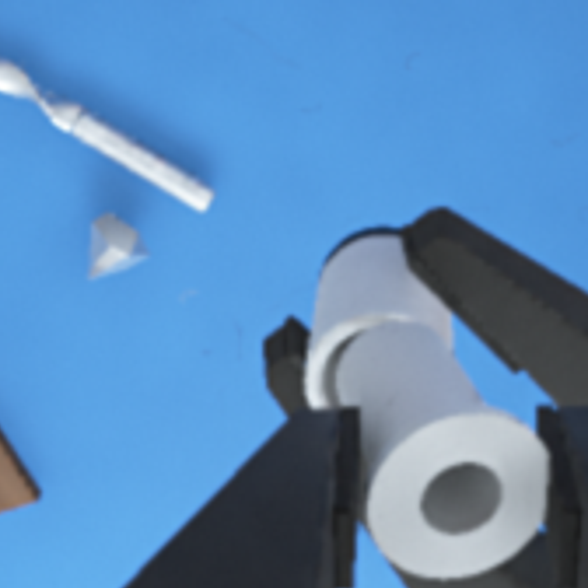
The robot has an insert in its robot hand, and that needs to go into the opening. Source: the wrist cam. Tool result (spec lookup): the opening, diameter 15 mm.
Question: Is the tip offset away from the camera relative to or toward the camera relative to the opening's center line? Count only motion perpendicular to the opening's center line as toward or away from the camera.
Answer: toward
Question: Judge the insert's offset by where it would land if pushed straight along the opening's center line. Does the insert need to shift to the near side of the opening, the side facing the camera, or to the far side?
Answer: far
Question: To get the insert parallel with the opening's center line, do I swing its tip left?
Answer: no
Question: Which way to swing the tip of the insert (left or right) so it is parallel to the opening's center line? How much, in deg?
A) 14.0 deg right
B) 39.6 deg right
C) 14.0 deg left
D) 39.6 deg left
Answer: A
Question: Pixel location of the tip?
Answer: (394, 374)
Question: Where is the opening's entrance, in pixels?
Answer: (380, 383)
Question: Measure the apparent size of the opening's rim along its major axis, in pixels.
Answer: 119 px
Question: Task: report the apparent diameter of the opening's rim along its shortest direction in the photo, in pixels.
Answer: 105 px
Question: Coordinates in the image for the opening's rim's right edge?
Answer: (440, 384)
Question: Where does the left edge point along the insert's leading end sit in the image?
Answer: (336, 380)
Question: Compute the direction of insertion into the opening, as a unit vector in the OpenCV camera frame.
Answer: [0.02, -0.51, 0.86]
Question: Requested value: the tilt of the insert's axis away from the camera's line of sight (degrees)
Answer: 30.2 deg
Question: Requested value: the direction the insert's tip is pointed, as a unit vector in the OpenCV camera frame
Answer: [-0.23, -0.50, 0.84]
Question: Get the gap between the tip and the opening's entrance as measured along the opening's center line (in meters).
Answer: 0.0026 m
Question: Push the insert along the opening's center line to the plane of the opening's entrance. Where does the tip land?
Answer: (395, 365)
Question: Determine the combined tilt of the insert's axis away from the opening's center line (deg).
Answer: 14.0 deg
